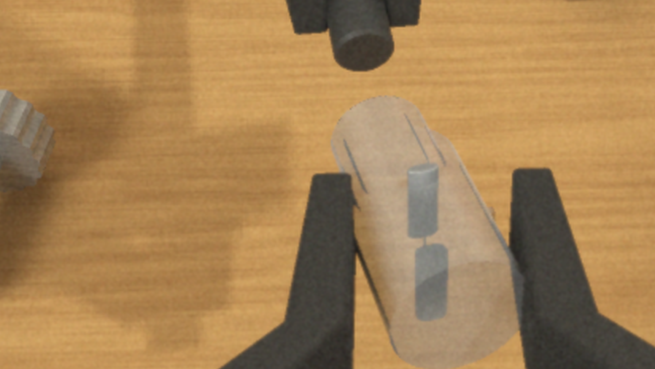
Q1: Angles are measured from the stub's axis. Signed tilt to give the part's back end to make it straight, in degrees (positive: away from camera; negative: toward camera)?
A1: +12°
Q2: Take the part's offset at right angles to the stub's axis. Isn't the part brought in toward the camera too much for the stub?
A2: No
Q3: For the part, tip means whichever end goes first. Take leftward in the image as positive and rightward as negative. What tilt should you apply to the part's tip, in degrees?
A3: -8°
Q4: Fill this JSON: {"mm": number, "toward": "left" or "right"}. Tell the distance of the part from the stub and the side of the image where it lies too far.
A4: {"mm": 1, "toward": "left"}
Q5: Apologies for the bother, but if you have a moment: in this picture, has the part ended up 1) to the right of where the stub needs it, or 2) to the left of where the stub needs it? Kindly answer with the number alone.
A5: 2
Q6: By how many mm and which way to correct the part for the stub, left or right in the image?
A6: 1 mm right
